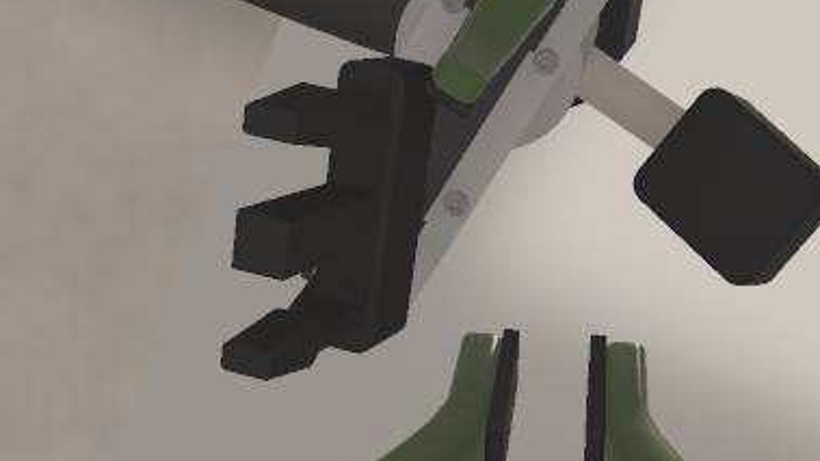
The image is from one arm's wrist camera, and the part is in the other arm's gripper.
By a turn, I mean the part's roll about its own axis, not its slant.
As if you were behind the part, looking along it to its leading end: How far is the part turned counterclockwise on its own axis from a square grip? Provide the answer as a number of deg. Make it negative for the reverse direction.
-24
